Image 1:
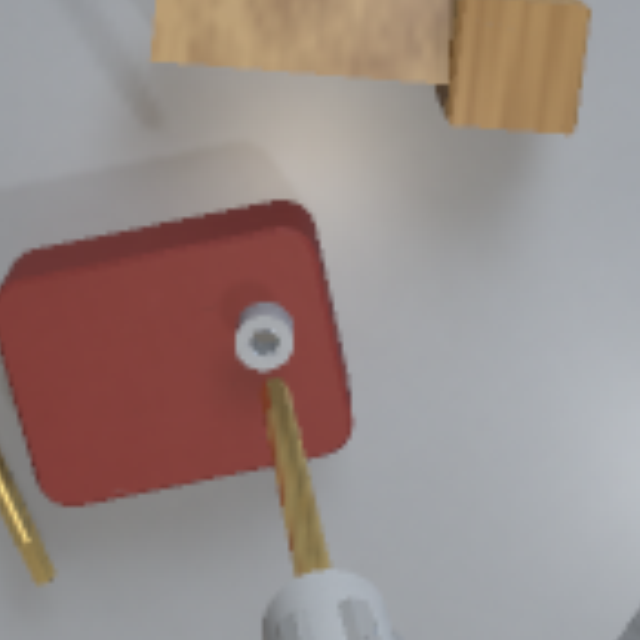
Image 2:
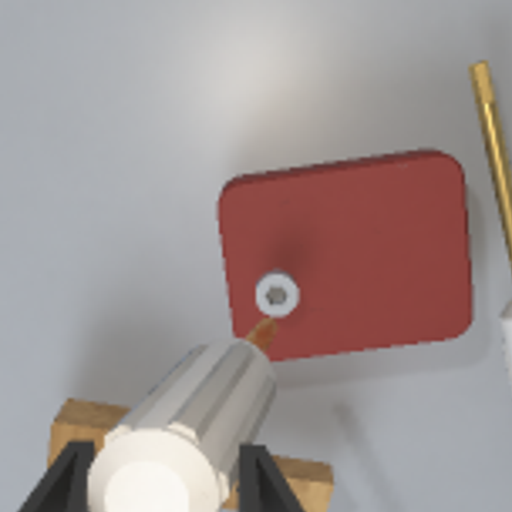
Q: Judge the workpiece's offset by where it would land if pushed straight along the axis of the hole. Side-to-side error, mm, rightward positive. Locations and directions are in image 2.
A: -2.4 mm

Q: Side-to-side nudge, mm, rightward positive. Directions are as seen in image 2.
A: 2.4 mm

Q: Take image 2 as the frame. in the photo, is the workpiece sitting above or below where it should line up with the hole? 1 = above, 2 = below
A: 2

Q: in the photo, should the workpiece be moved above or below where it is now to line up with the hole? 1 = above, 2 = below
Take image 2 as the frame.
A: 1

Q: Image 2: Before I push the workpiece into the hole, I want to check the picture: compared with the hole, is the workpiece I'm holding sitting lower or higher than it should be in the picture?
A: lower

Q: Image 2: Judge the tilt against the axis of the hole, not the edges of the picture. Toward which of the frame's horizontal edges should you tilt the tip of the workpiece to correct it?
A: Toward the top edge

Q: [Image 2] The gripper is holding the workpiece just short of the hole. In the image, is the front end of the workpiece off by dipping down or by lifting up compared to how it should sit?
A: down

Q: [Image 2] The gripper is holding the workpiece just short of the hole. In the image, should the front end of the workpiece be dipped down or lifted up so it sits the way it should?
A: up

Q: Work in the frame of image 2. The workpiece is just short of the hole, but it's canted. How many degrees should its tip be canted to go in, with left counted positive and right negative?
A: +6°

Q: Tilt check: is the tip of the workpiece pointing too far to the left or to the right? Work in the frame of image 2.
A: right
